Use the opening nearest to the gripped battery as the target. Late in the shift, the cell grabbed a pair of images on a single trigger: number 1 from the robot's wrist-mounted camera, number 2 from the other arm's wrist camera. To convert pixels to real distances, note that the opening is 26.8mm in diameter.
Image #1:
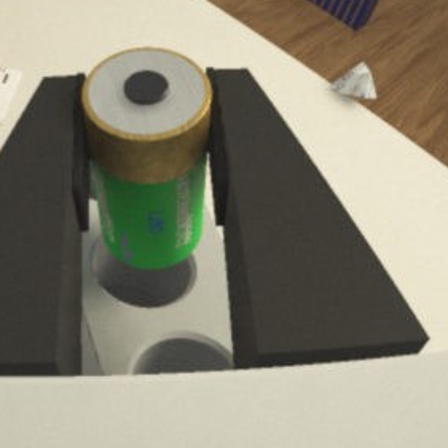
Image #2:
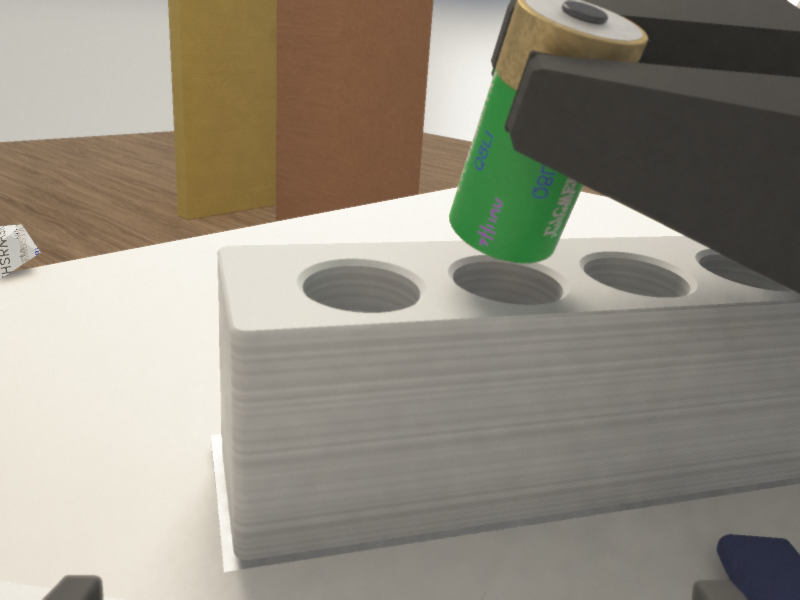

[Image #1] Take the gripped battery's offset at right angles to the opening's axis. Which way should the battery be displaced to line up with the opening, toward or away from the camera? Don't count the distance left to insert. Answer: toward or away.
toward
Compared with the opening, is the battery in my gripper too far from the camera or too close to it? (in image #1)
It's too far from the camera.
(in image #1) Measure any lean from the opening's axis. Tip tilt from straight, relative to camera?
11° away from the camera.
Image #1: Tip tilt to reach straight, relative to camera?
11° toward the camera.
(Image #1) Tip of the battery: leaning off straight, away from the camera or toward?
Away
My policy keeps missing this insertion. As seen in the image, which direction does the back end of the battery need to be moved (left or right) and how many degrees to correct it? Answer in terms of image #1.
Right, 10 degrees
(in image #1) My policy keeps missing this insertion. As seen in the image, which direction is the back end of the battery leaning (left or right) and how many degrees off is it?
Left, 10 degrees
